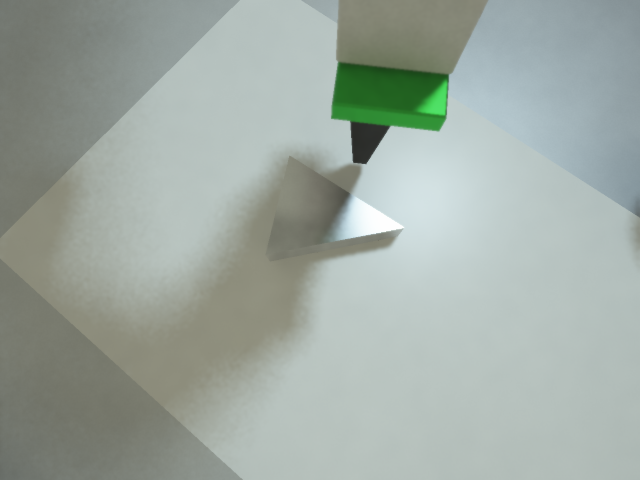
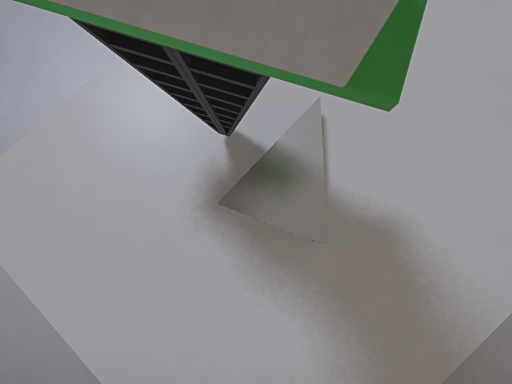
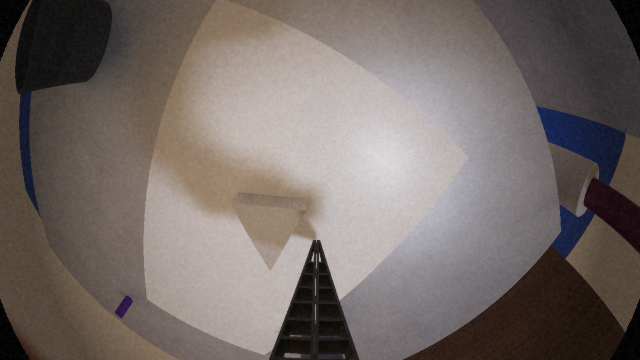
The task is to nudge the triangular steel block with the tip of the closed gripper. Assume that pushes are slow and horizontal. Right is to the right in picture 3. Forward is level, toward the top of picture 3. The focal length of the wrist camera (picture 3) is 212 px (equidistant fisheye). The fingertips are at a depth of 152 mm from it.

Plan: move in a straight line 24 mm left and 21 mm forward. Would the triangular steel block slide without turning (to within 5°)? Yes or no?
No

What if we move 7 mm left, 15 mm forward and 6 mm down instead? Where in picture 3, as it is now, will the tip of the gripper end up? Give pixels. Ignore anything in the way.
(306, 222)

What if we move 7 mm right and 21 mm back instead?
(325, 263)

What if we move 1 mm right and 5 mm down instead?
(317, 239)

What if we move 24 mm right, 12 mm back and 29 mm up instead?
(352, 282)
